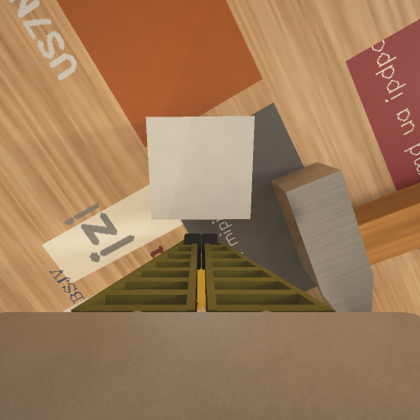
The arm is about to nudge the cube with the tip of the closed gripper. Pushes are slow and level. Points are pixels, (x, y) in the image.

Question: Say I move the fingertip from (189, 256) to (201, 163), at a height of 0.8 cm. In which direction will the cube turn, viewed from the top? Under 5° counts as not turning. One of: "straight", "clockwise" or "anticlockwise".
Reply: straight
